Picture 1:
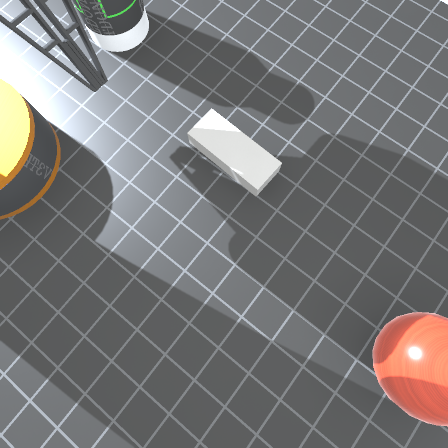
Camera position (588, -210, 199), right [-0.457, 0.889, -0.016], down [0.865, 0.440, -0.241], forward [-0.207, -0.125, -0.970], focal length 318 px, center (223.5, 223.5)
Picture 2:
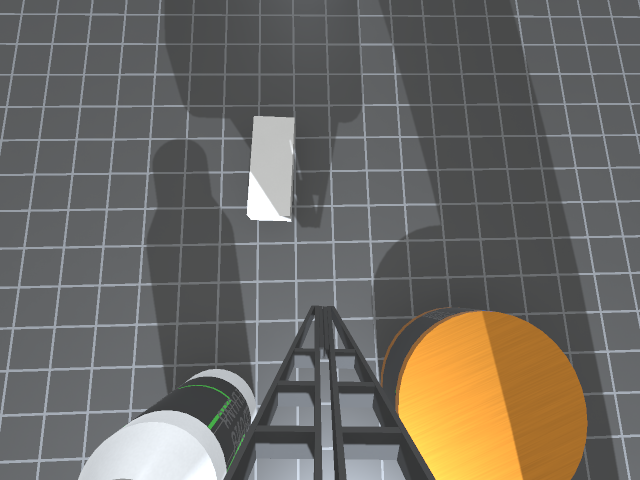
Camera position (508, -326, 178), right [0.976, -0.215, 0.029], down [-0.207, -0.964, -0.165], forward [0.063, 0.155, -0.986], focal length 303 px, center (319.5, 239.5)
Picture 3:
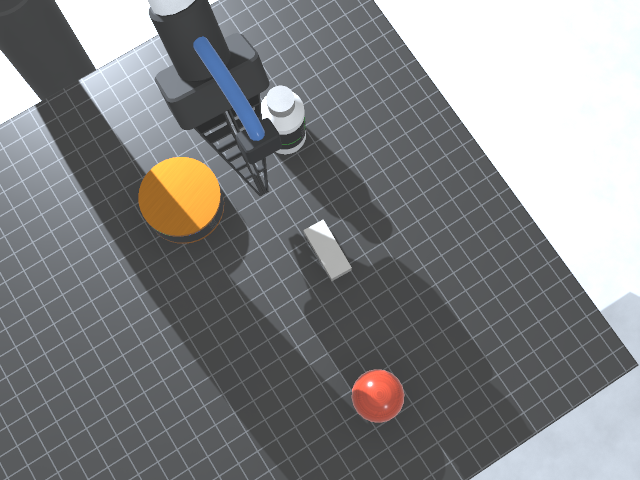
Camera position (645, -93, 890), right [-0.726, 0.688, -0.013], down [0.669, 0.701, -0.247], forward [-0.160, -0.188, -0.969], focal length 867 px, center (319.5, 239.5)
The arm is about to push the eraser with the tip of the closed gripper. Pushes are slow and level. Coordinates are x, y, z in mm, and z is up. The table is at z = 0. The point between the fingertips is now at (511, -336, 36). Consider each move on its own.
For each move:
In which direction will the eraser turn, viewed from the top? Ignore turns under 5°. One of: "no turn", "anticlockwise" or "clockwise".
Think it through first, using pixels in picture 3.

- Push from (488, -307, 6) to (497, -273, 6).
Center of mass: (327, 250)
Path: (299, 206) to (315, 233)
Looking along the push, its line passes 2 mm right of the center of mass.
That leaves almost no lever to turn it.
Answer: no turn

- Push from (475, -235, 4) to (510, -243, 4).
Center of mass: (327, 250)
Path: (355, 245) to (326, 261)
Looking along the push, its line passes 10 mm left of the center of mass.
Pushing on the left turns it clockwise.
Answer: clockwise

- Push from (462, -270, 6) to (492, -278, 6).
Center of mass: (327, 250)
Path: (341, 213) to (315, 227)
Looking along the push, its line passes 28 mm right of the center of mass.
Pushing on the right turns it counterclockwise.
Answer: anticlockwise

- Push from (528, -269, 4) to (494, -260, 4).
Center of mass: (327, 250)
Path: (296, 256) to (326, 240)
Looking along the push, its line passes 11 mm left of the center of mass.
Pushing on the left turns it clockwise.
Answer: clockwise

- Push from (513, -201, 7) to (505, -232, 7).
Center of mass: (327, 250)
Path: (352, 292) to (336, 265)
The line of the push goes through the center of mass.
That leaves almost no lever to turn it.
Answer: no turn

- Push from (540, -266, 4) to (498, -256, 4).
Center of mass: (327, 250)
Path: (290, 265) to (326, 245)
Looking along the push, its line passes 5 mm left of the center of mass.
Pushing on the left turns it clockwise.
Answer: clockwise

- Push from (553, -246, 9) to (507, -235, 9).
Center of mass: (327, 250)
Path: (294, 286) to (333, 264)
Looking along the push, its line passes 17 mm right of the center of mass.
Pushing on the right turns it counterclockwise.
Answer: anticlockwise

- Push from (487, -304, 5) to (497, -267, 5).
Center of mass: (327, 250)
Path: (302, 207) to (320, 237)
The line of the push goes through the center of mass.
That leaves almost no lever to turn it.
Answer: no turn
